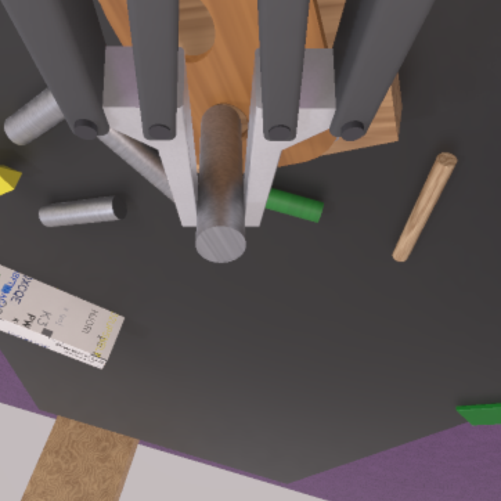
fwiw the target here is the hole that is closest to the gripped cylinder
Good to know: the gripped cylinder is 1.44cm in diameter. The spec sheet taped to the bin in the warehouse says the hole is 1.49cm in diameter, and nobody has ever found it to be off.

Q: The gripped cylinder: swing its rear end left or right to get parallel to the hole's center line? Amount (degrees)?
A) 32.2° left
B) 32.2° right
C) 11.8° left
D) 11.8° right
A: C
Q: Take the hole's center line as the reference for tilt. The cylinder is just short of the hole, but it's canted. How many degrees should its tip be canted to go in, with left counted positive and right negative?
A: -11.8°
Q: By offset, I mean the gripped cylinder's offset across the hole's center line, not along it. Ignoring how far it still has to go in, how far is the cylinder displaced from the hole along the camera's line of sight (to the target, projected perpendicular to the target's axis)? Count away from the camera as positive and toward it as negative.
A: -1.8 mm
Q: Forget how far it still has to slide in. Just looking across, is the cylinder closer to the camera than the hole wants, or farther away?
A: closer
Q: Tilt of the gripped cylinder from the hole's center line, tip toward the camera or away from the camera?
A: away
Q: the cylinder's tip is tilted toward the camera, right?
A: no
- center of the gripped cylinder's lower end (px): [221, 124]
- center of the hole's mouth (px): [227, 125]
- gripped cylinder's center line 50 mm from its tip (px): [220, 221]
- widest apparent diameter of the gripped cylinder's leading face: 40 px
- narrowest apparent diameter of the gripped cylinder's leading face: 38 px
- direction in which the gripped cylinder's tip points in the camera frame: [-0.01, -0.84, 0.54]
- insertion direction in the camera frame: [0.24, -0.87, 0.44]
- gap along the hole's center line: 3.3 mm
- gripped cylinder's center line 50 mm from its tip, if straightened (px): [180, 229]
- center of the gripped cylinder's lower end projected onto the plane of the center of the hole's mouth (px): [223, 118]
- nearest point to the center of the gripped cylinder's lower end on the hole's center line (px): [225, 131]
